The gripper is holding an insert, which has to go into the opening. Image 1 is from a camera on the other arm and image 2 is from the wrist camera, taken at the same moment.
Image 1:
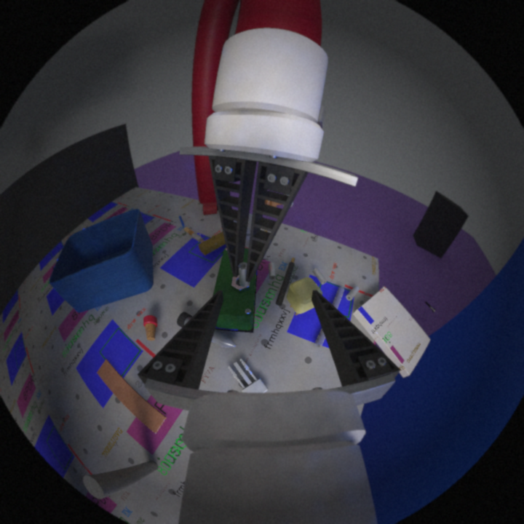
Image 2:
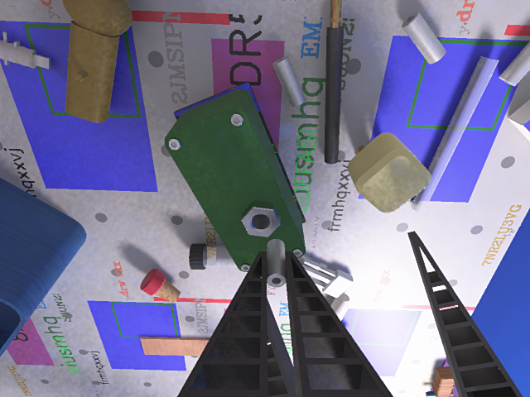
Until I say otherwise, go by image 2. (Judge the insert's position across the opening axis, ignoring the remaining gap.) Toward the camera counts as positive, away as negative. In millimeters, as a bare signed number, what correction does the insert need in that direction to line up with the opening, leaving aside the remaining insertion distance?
7.1
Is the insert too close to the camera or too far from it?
Too far
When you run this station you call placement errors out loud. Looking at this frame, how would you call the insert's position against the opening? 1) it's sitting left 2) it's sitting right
2
